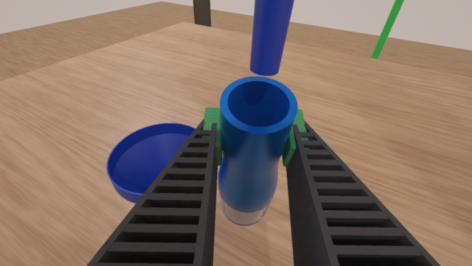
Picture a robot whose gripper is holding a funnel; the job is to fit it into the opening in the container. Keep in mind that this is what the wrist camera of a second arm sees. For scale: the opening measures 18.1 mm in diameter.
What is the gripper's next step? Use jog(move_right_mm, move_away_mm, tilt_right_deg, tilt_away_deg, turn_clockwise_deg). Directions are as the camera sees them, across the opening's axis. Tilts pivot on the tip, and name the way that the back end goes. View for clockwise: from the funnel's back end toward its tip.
jog(-0.2, -1.8, 0, -14, 0)
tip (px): (264, 69)
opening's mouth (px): (258, 102)
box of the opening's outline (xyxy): [227, 81, 289, 126]
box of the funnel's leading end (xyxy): [249, 63, 278, 76]
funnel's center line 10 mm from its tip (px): (270, 27)
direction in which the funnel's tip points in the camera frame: [-0.06, 0.76, 0.64]
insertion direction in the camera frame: [-0.02, 0.58, 0.81]
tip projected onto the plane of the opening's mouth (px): (259, 97)
